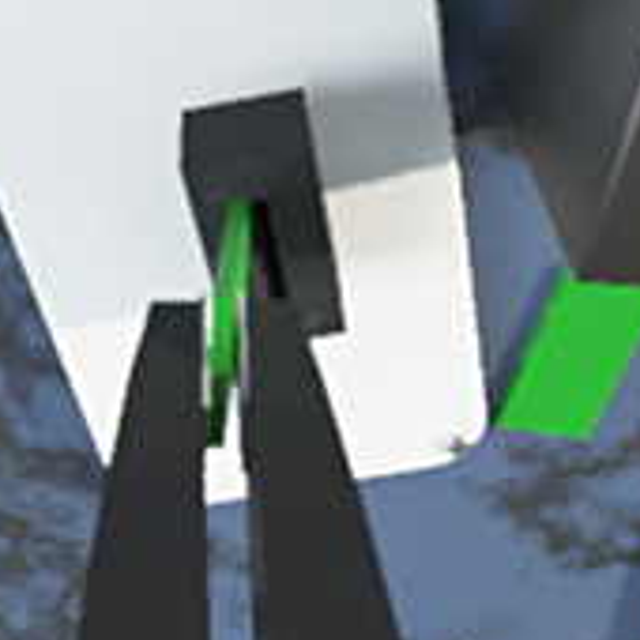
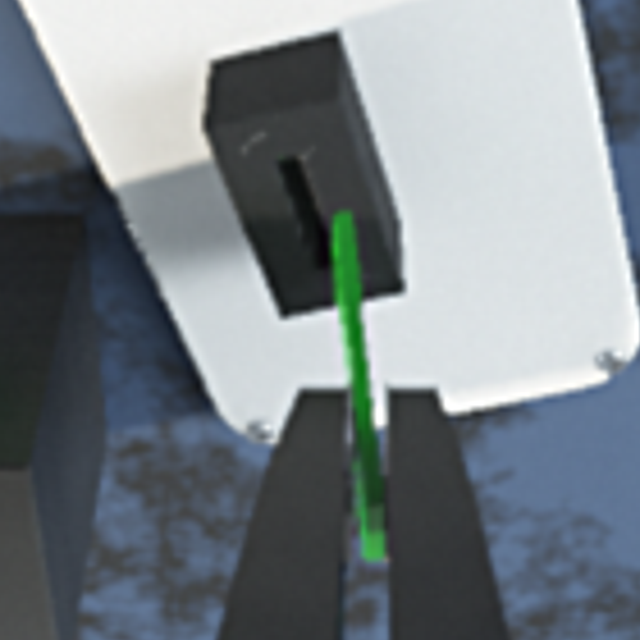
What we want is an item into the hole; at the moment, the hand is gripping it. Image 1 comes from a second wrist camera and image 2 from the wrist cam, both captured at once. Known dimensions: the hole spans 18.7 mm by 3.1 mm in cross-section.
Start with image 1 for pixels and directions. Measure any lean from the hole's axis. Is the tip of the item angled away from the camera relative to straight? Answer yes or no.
yes

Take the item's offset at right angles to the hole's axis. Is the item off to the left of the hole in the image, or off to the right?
It's off to the left.

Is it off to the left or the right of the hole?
left

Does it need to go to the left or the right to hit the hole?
right

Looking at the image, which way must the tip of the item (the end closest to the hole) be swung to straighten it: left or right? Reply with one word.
left

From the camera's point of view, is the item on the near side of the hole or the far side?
The near side.

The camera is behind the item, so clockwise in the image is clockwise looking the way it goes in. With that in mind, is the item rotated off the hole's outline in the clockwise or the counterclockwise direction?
It's rotated off in the clockwise direction.
